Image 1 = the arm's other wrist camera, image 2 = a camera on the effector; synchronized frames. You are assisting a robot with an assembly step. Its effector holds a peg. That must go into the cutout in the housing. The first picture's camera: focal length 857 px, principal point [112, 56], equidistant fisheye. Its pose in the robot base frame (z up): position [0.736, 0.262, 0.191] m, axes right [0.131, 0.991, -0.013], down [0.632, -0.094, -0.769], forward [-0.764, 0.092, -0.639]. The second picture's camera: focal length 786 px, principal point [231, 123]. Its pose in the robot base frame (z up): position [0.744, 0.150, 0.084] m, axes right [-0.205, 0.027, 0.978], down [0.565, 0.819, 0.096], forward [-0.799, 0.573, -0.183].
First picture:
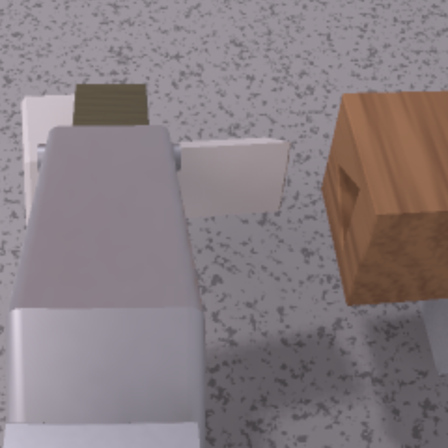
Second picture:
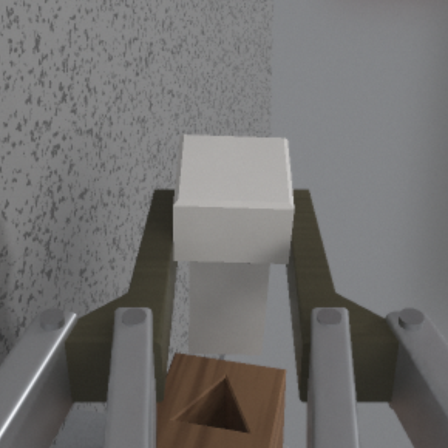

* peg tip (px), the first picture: [279, 163]
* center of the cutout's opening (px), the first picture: [345, 200]
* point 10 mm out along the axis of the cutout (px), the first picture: [301, 201]
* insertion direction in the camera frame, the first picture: [1.00, -0.01, -0.01]
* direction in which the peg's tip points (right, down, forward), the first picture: [0.99, -0.03, 0.12]
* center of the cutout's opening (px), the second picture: [215, 408]
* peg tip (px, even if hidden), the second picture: [225, 338]
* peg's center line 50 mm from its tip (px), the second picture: [232, 191]
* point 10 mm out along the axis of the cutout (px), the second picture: [215, 379]
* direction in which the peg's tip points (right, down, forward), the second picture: [-0.04, 0.82, 0.57]
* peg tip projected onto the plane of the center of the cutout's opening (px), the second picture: [225, 375]
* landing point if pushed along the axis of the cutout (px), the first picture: [335, 161]

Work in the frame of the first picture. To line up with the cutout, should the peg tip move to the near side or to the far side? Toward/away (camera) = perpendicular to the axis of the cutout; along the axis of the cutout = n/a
near side

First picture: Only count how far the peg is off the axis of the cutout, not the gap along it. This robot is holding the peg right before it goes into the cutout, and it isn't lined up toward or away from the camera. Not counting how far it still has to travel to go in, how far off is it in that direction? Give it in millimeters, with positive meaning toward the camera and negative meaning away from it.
-8 mm

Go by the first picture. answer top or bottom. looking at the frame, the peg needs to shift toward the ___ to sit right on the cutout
bottom

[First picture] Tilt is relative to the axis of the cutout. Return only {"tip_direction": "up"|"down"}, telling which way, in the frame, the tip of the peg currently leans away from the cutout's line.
{"tip_direction": "up"}

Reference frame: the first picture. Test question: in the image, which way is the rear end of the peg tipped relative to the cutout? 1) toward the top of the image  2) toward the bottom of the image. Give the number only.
2

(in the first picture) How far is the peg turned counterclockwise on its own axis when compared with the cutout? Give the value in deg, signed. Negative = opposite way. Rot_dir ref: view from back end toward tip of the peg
12

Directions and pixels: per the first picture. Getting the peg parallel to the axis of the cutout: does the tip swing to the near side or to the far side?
near side

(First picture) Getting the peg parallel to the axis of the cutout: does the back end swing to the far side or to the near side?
far side

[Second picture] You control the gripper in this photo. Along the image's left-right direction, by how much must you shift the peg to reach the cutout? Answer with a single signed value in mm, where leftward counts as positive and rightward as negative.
+3 mm

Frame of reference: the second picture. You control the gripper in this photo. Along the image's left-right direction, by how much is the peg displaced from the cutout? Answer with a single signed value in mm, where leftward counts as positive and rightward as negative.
-3 mm
